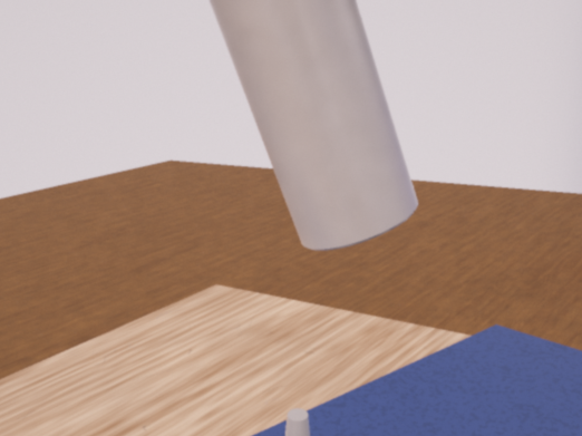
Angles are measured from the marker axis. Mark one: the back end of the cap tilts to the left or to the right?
left
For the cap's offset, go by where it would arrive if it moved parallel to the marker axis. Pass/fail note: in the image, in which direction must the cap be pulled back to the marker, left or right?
Left
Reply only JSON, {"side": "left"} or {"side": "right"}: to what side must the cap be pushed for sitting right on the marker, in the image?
{"side": "left"}
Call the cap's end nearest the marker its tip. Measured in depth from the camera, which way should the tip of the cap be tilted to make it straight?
Away from the camera
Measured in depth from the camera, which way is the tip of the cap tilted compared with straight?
Toward the camera
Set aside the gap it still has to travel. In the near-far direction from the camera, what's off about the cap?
It's too far from the camera.
